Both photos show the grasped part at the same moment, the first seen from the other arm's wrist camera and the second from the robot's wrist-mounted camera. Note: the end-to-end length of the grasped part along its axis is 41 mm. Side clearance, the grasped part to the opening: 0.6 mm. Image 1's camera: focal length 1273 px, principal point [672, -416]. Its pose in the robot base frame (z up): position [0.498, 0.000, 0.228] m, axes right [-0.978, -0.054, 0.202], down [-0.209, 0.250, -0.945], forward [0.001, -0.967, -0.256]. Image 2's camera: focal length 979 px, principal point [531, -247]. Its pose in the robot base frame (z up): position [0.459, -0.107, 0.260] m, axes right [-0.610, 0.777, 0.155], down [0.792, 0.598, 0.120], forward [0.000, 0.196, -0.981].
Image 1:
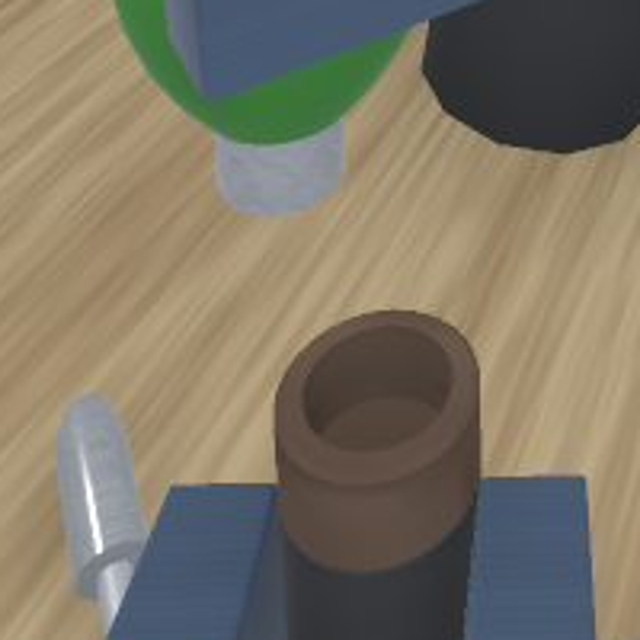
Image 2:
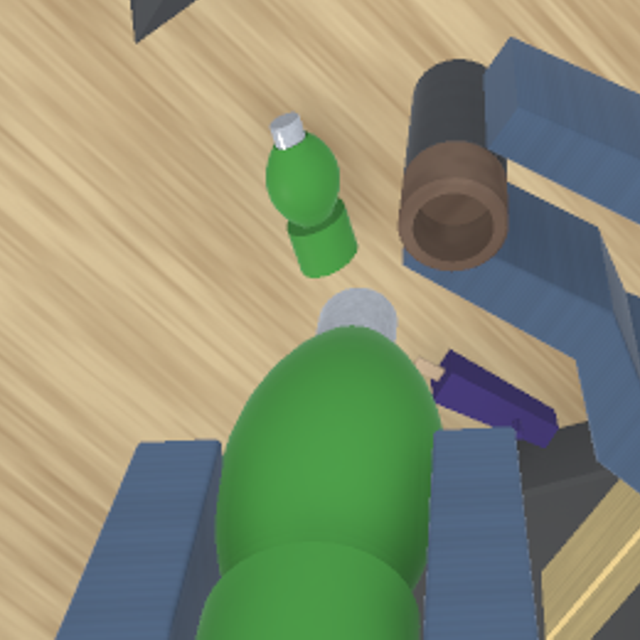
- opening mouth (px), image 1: [378, 385]
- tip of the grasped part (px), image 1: [282, 174]
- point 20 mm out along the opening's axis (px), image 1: [368, 101]
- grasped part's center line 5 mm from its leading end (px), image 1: [280, 105]
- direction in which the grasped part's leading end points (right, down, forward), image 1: [-0.06, 0.97, 0.24]
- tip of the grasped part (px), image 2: [358, 319]
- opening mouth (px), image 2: [453, 227]
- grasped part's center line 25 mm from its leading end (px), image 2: [318, 577]
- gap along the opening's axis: 9.7 mm
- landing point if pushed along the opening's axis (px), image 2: [369, 247]
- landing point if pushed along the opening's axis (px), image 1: [289, 300]
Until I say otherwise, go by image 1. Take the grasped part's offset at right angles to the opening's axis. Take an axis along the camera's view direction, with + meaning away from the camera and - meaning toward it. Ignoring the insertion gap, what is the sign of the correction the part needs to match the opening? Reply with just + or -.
-
